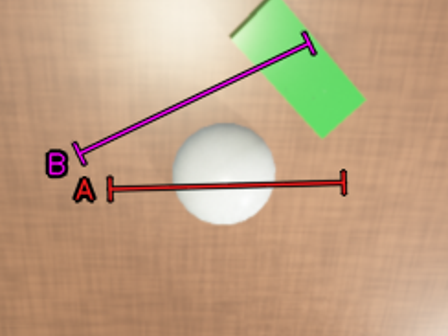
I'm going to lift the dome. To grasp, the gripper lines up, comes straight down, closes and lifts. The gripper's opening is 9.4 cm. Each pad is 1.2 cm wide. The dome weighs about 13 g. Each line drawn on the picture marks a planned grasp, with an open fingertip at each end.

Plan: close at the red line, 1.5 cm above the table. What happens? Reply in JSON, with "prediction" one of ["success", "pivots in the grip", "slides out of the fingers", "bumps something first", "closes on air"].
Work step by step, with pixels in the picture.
Open fingertips: (110, 189) and (343, 182)
Way in: clear.
The fingers overlap it by 0.7 cm from their tips.
They meet a corner or a slope.
That's too steep for friction to hold.
Answer: {"prediction": "slides out of the fingers"}
